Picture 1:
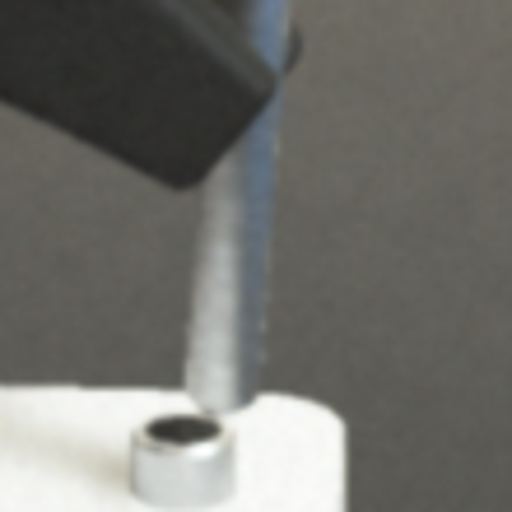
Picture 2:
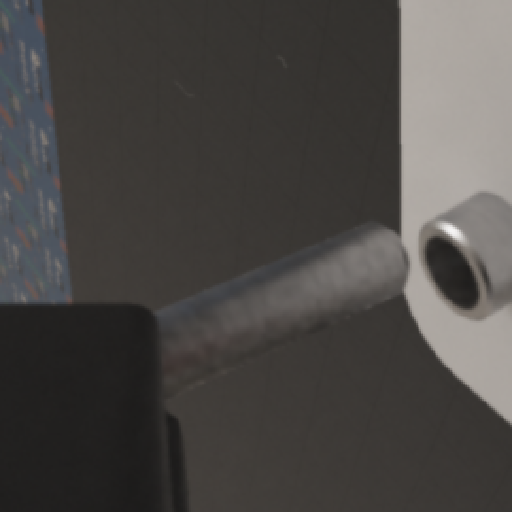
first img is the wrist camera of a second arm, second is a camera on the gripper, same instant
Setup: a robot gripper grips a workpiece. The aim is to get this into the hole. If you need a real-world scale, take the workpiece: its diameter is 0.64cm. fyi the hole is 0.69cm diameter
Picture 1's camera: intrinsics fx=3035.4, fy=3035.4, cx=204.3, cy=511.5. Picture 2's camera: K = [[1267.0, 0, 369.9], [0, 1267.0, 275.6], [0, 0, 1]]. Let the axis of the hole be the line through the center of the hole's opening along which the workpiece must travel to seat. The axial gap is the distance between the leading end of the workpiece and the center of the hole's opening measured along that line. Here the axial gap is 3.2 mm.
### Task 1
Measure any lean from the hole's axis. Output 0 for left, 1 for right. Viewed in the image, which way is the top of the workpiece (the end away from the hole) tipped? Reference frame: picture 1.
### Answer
1
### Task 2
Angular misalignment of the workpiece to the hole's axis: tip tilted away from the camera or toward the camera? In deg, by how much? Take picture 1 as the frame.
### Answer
5 degrees away
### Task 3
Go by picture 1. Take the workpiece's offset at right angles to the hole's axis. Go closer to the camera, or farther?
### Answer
Farther.
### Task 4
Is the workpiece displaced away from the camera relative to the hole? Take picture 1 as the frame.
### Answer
No
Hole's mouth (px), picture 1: [183, 430]
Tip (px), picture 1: [221, 405]
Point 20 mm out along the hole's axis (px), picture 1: [181, 212]
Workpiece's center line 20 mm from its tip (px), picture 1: [236, 191]
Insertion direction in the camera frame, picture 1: [0.01, 0.91, 0.43]
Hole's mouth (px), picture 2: [451, 273]
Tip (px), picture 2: [394, 253]
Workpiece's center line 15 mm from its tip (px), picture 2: [234, 323]
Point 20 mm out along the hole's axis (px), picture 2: [251, 394]
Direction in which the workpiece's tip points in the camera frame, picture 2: [0.82, -0.36, 0.44]
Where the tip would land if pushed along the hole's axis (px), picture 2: [424, 236]
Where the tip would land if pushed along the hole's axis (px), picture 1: [221, 439]
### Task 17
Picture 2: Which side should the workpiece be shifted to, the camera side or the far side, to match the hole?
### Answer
The camera side, 0.7 mm.
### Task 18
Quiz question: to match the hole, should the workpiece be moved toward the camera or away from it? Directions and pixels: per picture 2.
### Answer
Toward it
